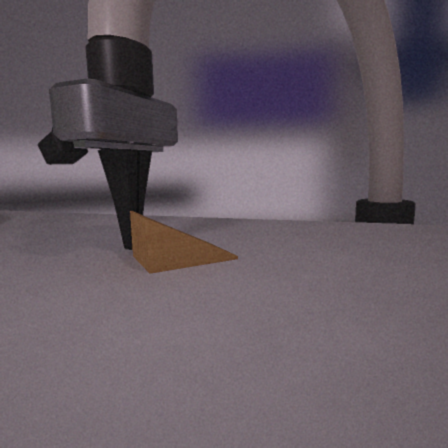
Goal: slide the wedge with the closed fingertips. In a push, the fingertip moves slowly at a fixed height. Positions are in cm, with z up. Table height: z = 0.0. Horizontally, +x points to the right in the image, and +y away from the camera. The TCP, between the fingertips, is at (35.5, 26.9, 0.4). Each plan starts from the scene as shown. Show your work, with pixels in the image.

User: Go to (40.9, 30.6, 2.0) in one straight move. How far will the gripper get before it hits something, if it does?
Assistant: Path of the gripper's tip: (132, 248) to (190, 224)
Height above the table: 0.4 cm to 2.0 cm
Nothing is in the way.
Answer: All the way

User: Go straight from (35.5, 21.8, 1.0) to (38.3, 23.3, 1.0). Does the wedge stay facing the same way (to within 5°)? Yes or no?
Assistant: Center of mass: (171, 243)
Path: (114, 256) to (151, 251)
The line of the push goes through the center of mass.
That leaves almost no lever to turn it.
Answer: Yes

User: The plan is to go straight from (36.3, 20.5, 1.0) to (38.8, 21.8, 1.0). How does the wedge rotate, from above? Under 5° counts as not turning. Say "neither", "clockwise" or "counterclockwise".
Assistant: Center of mass: (171, 243)
Path: (118, 260) to (155, 255)
Looking along the push, its line passes 1.6 cm right of the center of mass.
Pushing on the right turns it counterclockwise.
Answer: counterclockwise

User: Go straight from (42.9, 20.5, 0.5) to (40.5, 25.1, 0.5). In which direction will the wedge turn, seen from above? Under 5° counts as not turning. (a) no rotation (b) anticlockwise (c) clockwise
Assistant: Center of mass: (171, 243)
Path: (203, 266) to (180, 251)
Looking along the push, its line passes 1.0 cm right of the center of mass.
Pushing on the right turns it counterclockwise.
Answer: b

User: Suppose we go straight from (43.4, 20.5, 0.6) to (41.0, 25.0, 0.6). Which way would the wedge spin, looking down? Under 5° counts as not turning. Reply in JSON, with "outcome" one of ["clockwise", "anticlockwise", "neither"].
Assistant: Center of mass: (171, 243)
Path: (209, 264) to (185, 250)
Looking along the push, its line passes 1.4 cm right of the center of mass.
Pushing on the right turns it counterclockwise.
Answer: {"outcome": "anticlockwise"}

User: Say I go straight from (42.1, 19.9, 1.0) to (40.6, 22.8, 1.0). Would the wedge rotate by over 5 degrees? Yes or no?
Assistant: Center of mass: (171, 243)
Path: (192, 262) to (178, 252)
The line of the push goes through the center of mass.
That leaves almost no lever to turn it.
Answer: No
